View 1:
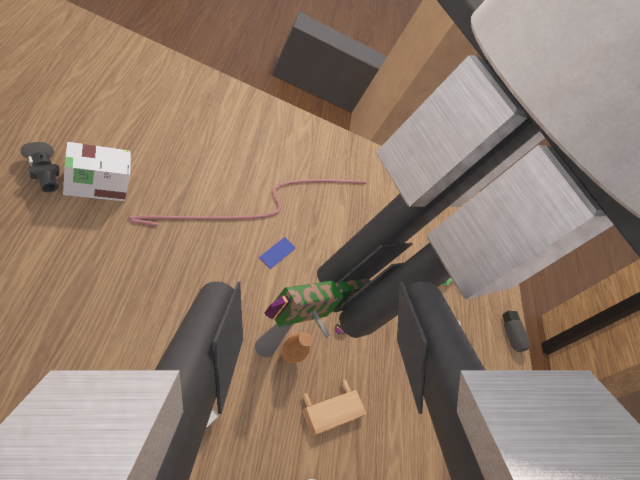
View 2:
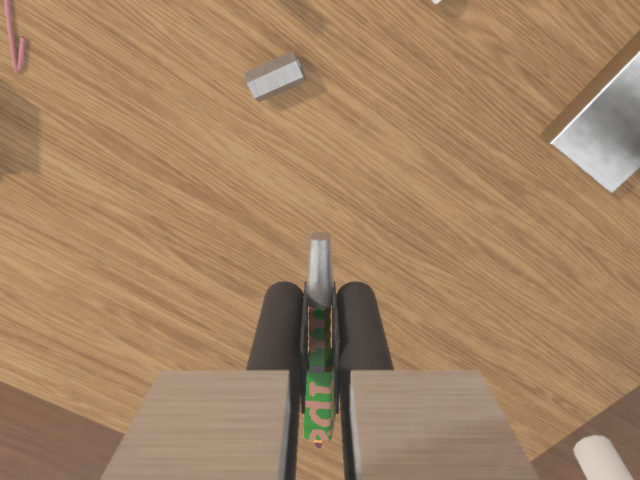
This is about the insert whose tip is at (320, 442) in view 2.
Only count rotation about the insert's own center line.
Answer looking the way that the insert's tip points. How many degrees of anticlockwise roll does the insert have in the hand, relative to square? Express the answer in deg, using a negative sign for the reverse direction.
-8

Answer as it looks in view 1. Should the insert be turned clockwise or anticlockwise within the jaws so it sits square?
clockwise

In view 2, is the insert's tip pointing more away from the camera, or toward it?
away

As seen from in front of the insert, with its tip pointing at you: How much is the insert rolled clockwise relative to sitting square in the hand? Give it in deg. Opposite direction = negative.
-8
